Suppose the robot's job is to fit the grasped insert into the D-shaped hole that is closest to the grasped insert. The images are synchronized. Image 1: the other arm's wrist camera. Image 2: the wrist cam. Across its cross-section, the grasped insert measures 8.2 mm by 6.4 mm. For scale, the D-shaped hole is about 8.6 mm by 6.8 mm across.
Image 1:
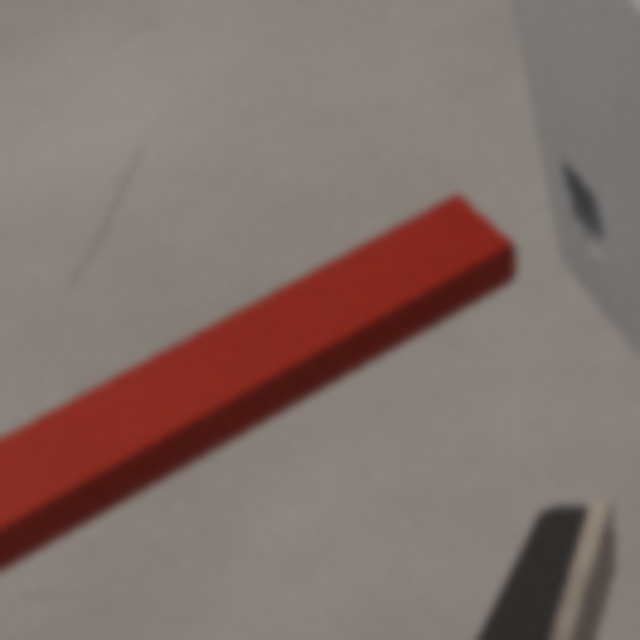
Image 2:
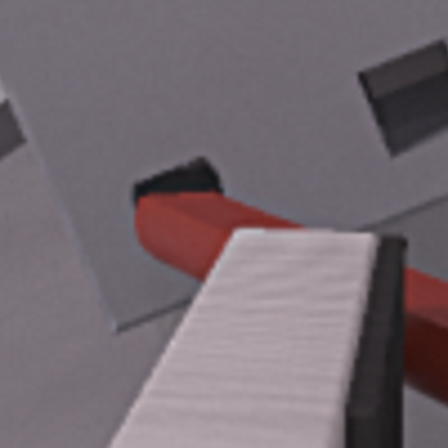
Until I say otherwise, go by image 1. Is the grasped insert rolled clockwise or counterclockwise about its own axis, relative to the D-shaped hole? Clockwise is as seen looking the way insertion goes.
clockwise
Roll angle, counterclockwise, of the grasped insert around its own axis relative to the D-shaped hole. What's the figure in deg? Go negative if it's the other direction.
-23
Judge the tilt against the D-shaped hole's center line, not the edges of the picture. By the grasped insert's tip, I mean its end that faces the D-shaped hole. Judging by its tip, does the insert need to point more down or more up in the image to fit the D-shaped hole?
down
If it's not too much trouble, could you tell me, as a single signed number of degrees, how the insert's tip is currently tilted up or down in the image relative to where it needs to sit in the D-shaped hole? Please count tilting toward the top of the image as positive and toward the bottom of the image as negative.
+10°
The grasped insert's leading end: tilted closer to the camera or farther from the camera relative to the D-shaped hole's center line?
farther
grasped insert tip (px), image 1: [486, 237]
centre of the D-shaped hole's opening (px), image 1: [583, 206]
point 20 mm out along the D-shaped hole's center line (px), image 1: [338, 281]
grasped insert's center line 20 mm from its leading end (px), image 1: [275, 353]
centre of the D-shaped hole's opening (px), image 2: [178, 194]
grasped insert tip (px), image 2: [176, 218]
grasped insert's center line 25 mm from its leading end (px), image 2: [271, 260]
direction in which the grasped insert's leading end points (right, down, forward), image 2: [-0.42, -0.04, 0.91]
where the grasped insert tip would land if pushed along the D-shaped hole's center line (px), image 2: [178, 195]
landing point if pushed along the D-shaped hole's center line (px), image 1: [583, 207]
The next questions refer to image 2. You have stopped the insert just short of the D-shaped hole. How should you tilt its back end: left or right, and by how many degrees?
Left, 19°
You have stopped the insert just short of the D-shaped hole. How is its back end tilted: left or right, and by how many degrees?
Right, 19°
